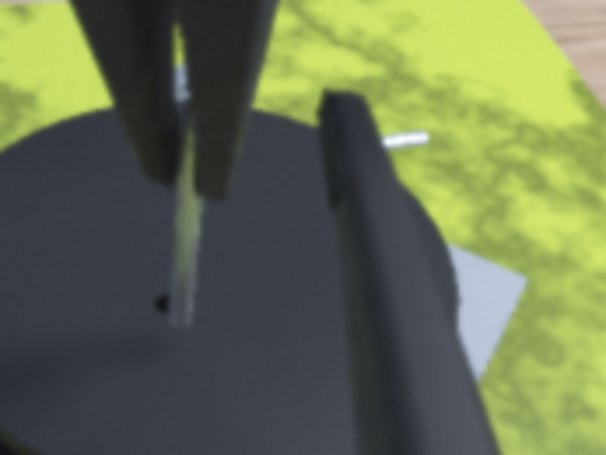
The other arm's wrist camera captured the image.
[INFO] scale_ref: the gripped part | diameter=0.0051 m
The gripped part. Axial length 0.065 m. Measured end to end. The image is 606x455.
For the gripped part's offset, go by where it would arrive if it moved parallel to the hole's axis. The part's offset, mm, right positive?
3 mm

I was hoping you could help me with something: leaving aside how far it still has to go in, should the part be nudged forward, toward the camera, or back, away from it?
back

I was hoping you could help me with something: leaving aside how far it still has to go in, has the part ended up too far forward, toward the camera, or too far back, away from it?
forward

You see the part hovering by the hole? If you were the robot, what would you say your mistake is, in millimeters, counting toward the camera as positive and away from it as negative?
+13 mm
